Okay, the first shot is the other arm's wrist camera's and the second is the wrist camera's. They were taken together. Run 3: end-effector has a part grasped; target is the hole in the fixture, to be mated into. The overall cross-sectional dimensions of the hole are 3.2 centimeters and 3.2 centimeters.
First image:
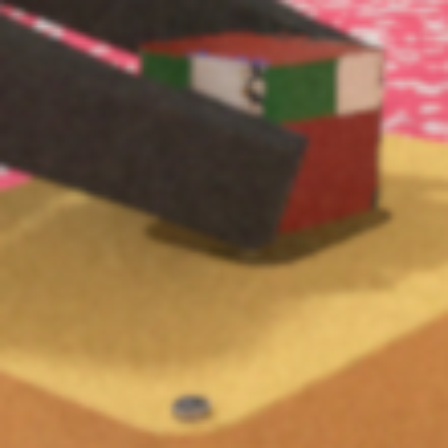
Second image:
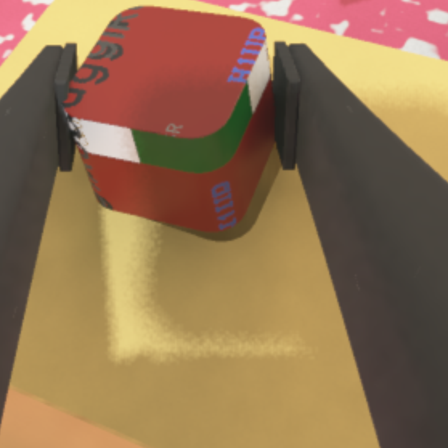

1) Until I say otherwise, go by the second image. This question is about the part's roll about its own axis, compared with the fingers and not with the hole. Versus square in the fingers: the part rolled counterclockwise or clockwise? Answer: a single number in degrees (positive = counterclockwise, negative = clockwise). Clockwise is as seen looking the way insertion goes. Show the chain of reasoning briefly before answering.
Across its lower end, its midline runs from (116, 146) to (262, 174)
Square in the fingers, that would run from (109, 169) to (265, 150)
So it's rolled about 23° clockwise
=> -23

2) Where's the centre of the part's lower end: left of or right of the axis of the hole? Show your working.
Lower end at (186, 159), hole at (195, 161)
Gap along the axis ≈ 2.5 mm
Pushed straight in, it lands at (187, 167)
Its miss has a component of 8.1 px left
Scale that way ≈ 5.12 px/mm
Offset = 8.1 / 5.12 = 1.6 mm
=> Left

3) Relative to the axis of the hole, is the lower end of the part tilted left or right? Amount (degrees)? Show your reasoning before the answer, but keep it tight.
Lower end at (186, 159)
20 mm back along its center line: (169, 85)
If it were straight, that would be at (181, 88)
The difference has a component of 11.8 px left
At about 5.66 px/mm, that's 11.8 / 5.66 = 2.1 mm
Its back end leans asin(2.1 / 20) = 6° that way, so its lower end points right
=> 6° right

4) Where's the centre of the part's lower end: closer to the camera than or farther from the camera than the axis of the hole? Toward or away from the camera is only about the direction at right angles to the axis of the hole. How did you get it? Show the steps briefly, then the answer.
The second image: lower end at (186, 159), hole at (195, 161)
The first image: lower end at (260, 204), hole at (267, 223)
Let g be the gap along the axis, d the offset away from the second image's camera, and s the offset to the right in the second image
s ≈ -1.6 mm
In the second image it looks 0.4 mm out along the axis: 0.63 g + 0.78 d + 0.01 s = 0.4
In the first image it looks 3.0 mm out along the axis: 0.95 g - 0.1 d - 0.3 s = 3.0
Solving: g = 2.5 mm, d = -1.5 mm
=> Closer

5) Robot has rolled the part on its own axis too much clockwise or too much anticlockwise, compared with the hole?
anticlockwise

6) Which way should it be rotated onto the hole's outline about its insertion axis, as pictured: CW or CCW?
CW

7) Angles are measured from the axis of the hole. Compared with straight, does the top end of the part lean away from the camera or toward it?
away

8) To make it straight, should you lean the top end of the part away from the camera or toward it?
toward
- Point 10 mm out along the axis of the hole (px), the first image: (263, 162)
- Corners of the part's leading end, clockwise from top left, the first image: (124, 205), (252, 176), (394, 204), (269, 238)
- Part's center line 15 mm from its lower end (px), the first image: (261, 110)
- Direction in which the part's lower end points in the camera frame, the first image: [-0.01, 0.96, 0.28]
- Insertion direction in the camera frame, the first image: [0.07, 0.93, 0.36]
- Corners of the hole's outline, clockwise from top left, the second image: (155, 85), (299, 126), (242, 251), (85, 198)
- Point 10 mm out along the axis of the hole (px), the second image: (192, 127)
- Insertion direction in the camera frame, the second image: [0.07, 0.69, 0.72]
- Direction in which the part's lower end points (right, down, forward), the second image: [0.18, 0.72, 0.68]
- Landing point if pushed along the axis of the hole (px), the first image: (261, 219)

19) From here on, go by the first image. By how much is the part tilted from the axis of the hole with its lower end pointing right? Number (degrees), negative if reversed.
-4

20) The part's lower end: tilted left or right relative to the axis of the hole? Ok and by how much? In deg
4° left
